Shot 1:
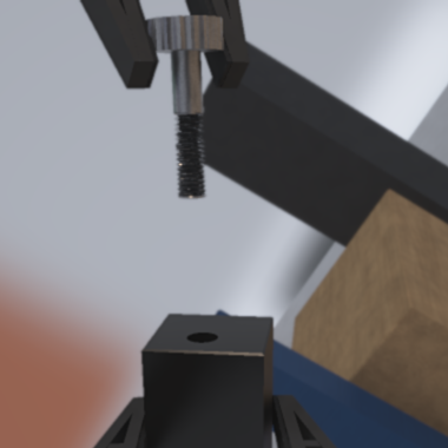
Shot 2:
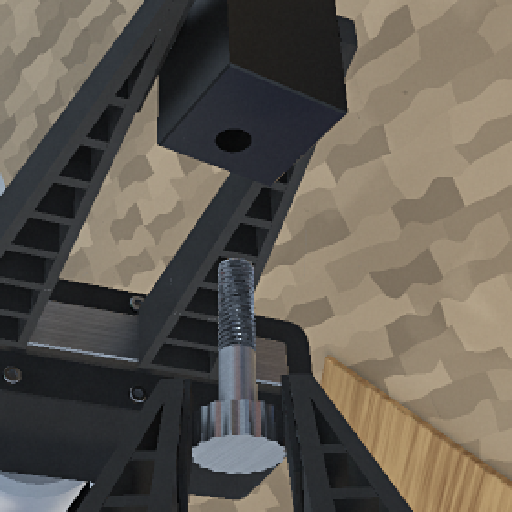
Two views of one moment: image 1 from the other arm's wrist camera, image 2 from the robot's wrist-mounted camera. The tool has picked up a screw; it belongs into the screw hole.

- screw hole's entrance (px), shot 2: (233, 140)
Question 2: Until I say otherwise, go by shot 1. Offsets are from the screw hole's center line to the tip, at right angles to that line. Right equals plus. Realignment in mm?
1.4 mm
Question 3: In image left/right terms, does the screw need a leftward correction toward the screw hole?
No
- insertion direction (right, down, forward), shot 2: [-0.03, -0.83, 0.56]
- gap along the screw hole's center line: 29.3 mm
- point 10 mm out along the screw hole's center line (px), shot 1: (201, 291)
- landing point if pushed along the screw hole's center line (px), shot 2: (230, 130)
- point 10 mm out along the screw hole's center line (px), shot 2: (235, 184)
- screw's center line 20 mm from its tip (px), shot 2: (237, 375)
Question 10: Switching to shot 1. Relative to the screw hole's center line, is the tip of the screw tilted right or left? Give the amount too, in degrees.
1° right
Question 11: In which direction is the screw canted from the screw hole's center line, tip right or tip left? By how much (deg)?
1° right
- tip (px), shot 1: (192, 196)
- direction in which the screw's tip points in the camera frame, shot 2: [-0.01, -0.83, 0.56]
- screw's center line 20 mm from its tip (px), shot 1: (187, 92)
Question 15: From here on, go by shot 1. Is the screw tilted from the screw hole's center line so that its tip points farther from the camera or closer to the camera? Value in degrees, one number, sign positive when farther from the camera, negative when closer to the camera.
0
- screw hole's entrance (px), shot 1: (202, 337)
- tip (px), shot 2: (235, 267)
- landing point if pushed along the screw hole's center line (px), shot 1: (195, 334)
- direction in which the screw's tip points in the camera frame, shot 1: [0.03, 0.95, 0.31]
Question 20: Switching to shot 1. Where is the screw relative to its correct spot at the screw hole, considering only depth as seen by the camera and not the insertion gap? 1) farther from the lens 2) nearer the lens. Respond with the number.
1
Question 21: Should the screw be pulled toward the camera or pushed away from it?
pulled
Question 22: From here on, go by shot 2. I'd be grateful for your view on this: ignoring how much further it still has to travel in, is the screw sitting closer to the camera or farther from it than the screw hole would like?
closer
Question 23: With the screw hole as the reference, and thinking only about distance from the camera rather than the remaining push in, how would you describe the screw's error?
Closer to the camera than the target
